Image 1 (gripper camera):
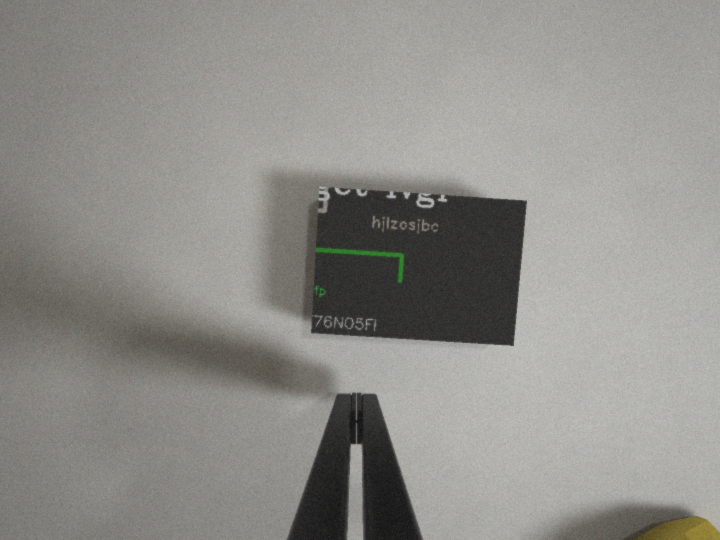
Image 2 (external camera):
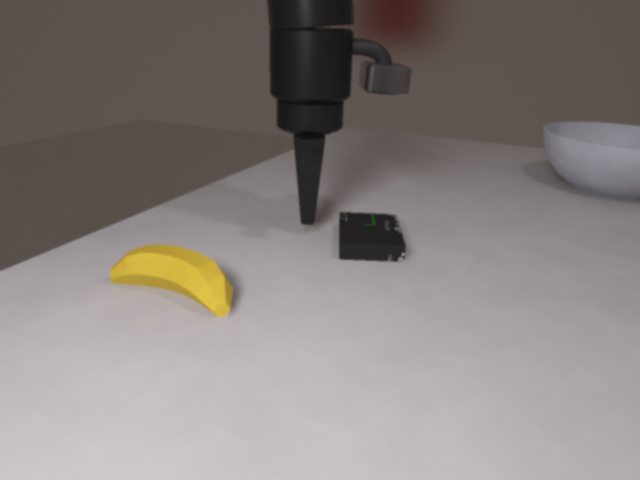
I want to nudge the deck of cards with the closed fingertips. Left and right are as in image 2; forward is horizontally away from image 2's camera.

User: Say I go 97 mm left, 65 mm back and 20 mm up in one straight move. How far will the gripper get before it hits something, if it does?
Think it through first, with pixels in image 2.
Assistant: Path of the gripper's tip: (307, 222) to (194, 223)
Height above the table: 11 mm to 31 mm
Nothing is in the way.
Answer: All the way
